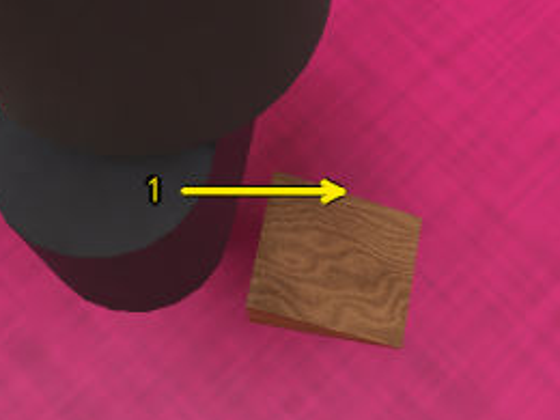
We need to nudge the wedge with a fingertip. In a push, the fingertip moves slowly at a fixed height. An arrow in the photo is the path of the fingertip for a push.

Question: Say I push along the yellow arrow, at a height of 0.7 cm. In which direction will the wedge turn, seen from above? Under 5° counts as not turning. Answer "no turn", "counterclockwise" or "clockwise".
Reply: clockwise
